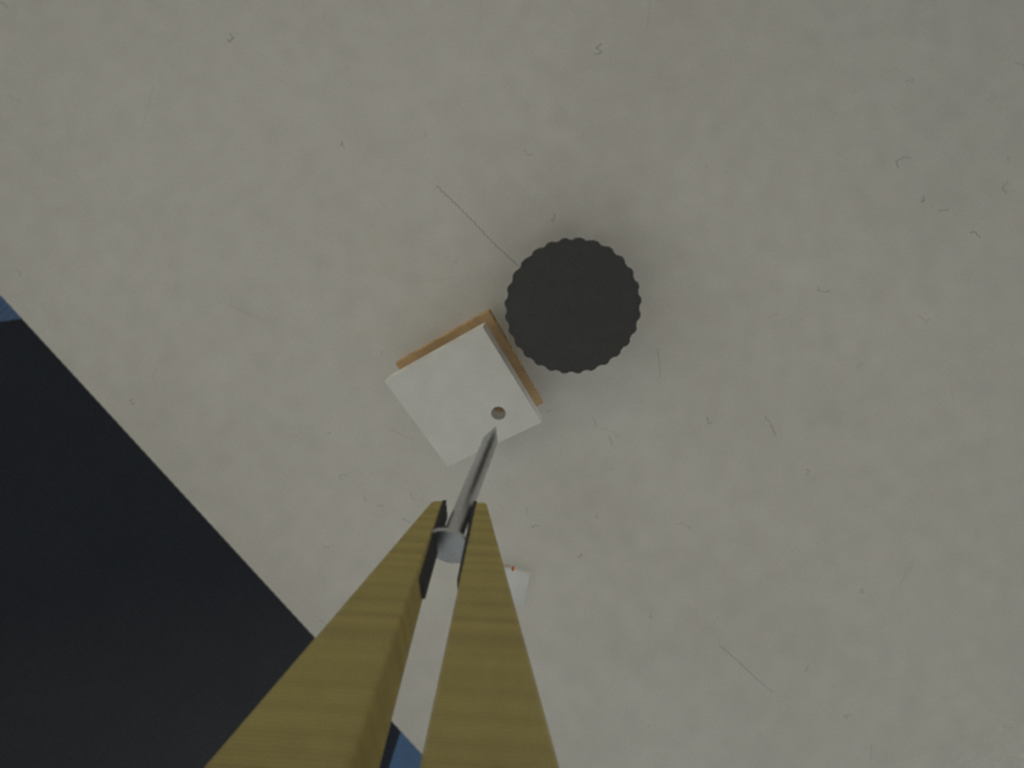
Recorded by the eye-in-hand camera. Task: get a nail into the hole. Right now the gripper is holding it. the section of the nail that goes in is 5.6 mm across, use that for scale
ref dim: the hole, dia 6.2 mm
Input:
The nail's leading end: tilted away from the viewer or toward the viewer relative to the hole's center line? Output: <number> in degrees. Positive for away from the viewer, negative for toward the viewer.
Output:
-6
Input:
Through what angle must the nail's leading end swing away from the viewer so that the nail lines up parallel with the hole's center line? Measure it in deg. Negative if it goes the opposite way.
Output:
6
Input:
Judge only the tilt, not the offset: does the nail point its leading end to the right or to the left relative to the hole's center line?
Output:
Right
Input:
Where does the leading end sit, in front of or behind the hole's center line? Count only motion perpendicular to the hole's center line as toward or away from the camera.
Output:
In front
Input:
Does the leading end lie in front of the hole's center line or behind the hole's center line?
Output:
In front
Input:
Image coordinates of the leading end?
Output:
(495, 427)
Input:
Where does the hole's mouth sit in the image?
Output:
(498, 413)
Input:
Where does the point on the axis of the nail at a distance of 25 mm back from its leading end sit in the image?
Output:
(478, 471)
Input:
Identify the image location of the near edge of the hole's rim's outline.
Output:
(499, 406)
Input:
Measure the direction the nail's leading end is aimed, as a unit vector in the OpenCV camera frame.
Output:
[0.19, -0.48, 0.86]
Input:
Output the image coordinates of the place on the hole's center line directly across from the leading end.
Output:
(494, 436)
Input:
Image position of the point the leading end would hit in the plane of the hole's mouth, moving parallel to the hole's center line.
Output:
(499, 405)
